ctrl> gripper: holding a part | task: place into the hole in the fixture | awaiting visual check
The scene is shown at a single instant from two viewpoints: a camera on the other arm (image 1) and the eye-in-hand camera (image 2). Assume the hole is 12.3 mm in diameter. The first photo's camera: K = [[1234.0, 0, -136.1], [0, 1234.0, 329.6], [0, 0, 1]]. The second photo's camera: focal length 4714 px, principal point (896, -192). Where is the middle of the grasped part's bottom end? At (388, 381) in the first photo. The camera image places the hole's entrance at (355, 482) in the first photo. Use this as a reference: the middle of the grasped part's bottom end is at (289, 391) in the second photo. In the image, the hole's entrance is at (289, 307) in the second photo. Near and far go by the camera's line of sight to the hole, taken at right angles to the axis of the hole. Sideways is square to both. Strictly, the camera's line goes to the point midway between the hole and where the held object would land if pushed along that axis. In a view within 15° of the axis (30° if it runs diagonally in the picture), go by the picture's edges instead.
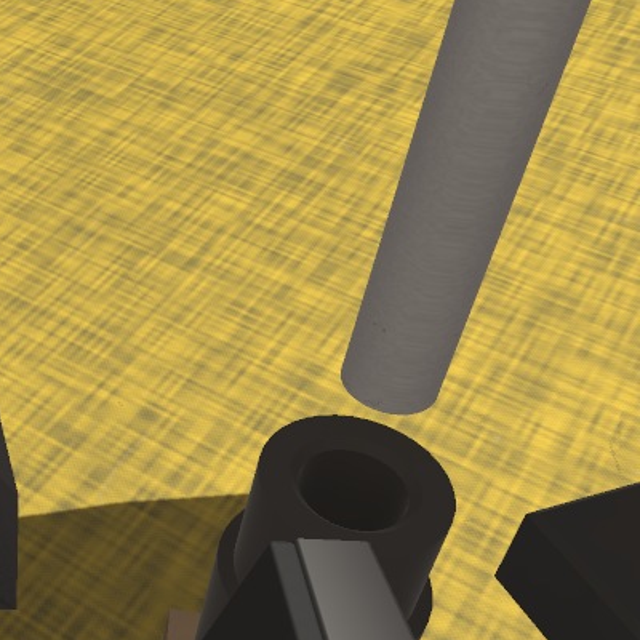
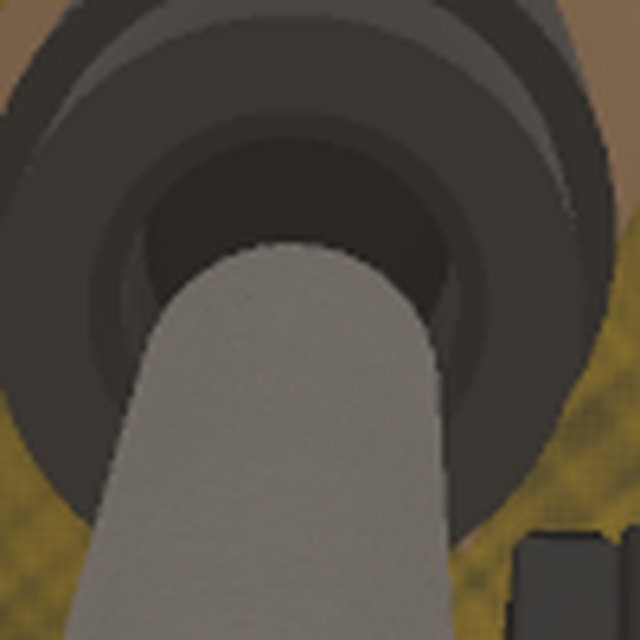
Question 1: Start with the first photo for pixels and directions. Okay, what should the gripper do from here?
It's lined up and straight, so push it straight in.
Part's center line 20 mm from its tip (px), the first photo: (440, 232)
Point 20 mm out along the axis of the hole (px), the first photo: (399, 356)
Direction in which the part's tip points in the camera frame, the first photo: [0.04, 0.74, 0.67]
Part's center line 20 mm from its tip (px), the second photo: (275, 517)
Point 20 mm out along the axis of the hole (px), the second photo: (274, 412)
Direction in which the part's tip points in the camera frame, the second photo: [-0.11, -0.06, 0.99]
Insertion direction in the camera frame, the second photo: [-0.10, -0.06, 0.99]
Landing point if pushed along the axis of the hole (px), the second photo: (299, 309)
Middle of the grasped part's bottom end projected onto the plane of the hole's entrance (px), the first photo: (354, 480)
